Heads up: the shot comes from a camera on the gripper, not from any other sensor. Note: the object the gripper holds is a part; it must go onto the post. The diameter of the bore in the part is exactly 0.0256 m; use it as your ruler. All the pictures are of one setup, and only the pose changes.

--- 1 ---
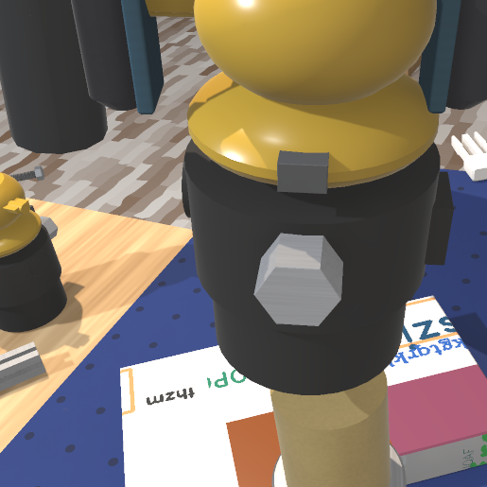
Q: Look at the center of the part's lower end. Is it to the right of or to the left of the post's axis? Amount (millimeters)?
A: left, 2.5 mm

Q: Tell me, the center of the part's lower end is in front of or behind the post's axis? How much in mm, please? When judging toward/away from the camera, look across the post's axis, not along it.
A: behind, 0.2 mm

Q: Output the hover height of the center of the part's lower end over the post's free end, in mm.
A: 15.9 mm

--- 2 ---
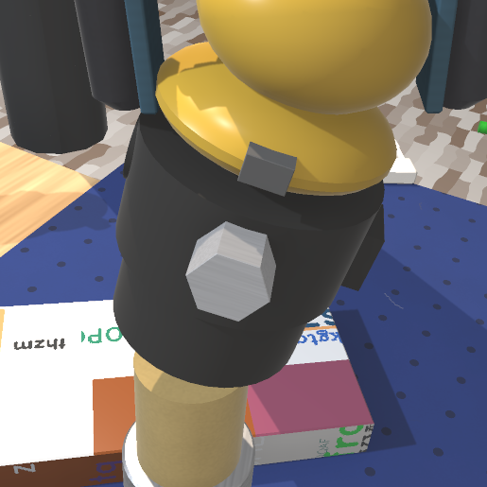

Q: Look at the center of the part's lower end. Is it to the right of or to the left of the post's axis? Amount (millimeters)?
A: right, 2.4 mm

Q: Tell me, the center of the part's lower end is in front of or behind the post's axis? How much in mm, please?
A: in front, 3.2 mm

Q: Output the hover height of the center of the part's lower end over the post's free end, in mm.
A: 15.0 mm

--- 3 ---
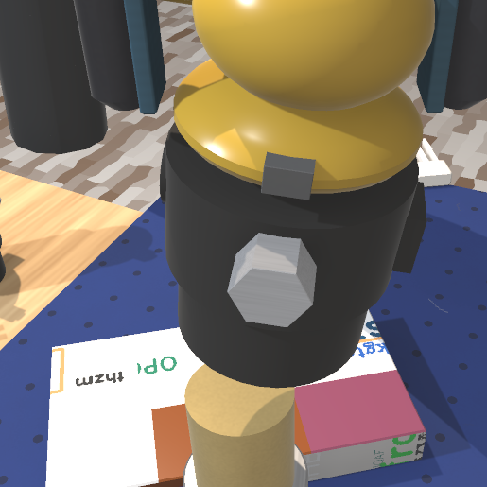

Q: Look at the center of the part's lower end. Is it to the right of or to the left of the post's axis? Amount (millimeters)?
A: right, 6.9 mm

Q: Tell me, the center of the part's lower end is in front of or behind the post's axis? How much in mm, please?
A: in front, 3.1 mm

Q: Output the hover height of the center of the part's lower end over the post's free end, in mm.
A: 24.2 mm

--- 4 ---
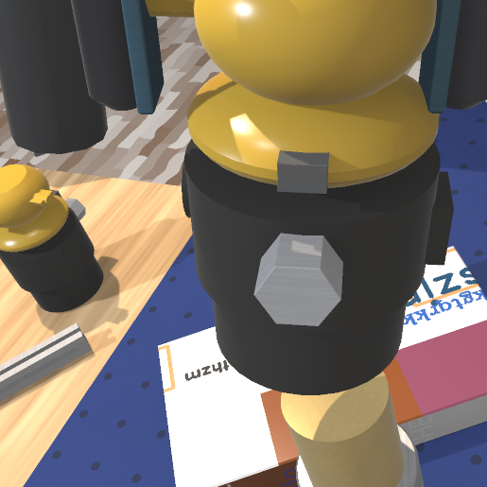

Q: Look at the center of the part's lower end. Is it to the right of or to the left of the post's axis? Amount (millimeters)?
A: left, 0.7 mm

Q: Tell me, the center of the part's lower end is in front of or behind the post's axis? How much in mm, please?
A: in front, 2.5 mm

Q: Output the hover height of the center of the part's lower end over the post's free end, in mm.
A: 25.8 mm
